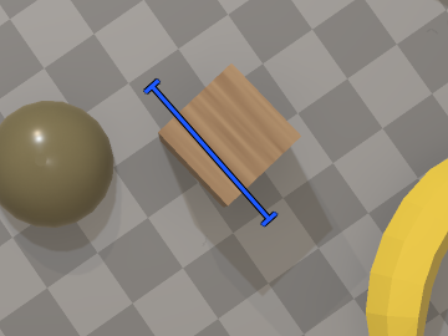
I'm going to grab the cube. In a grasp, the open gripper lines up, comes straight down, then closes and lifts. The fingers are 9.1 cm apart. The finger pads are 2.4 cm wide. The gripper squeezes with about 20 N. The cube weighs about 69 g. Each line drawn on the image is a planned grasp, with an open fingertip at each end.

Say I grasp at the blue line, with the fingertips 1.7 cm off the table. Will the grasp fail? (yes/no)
no
